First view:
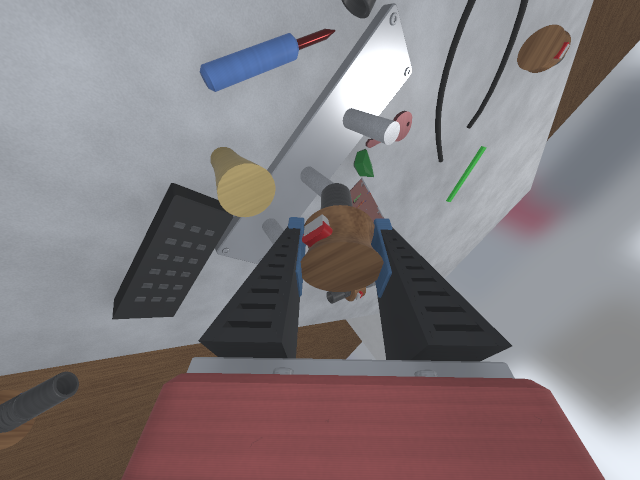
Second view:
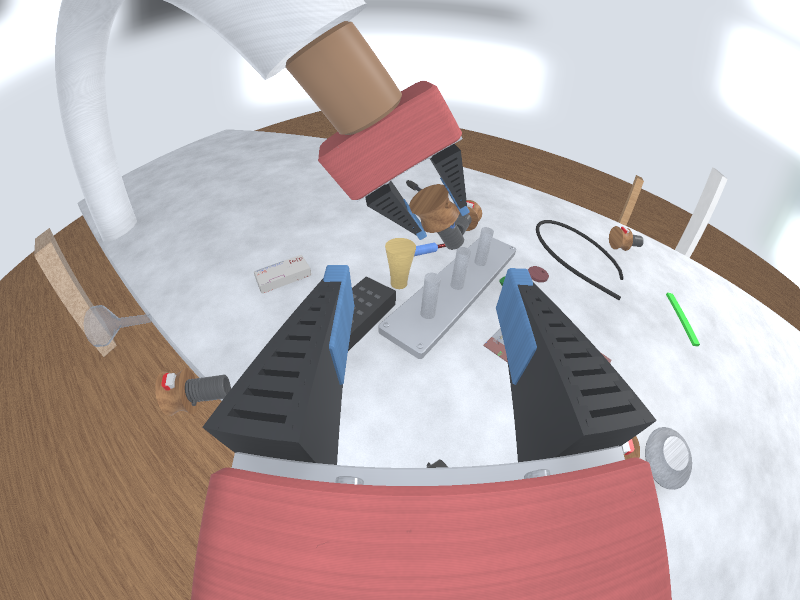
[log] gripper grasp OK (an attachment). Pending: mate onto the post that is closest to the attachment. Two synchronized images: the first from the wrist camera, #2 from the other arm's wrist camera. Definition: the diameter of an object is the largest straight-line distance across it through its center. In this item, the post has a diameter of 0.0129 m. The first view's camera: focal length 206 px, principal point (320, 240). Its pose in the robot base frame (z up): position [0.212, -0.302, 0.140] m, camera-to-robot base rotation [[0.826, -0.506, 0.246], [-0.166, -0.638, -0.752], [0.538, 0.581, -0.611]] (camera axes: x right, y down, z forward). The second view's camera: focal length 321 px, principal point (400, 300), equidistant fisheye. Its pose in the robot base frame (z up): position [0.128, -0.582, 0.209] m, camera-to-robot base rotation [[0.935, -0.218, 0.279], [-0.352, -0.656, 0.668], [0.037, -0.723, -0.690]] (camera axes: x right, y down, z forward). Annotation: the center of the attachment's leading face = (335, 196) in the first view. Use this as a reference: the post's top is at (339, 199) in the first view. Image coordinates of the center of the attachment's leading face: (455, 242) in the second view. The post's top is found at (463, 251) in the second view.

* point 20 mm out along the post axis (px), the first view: (359, 215)
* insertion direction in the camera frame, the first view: [-0.54, -0.58, 0.61]
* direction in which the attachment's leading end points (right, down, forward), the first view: [0.01, -0.72, 0.69]
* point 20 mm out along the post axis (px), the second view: (467, 231)
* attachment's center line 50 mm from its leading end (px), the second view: (430, 202)
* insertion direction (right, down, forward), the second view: [-0.04, 0.72, 0.69]
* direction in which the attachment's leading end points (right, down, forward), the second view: [0.50, 0.52, 0.69]
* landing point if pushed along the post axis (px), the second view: (454, 246)
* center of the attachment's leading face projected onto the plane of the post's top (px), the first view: (331, 192)

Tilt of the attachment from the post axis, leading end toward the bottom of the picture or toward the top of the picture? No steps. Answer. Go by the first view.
up

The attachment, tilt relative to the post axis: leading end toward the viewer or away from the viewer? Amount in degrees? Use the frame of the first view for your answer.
away, 22.9 degrees

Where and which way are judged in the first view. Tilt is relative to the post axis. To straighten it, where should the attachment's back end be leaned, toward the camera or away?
It should be leaned away from the camera.

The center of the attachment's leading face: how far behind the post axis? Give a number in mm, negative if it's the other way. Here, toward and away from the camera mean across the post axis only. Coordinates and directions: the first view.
-9.7

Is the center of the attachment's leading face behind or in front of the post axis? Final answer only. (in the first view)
in front

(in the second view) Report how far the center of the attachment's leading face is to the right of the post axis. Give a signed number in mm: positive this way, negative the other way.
-8.9

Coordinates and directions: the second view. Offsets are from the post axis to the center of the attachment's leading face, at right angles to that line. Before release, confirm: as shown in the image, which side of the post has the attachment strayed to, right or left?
Left
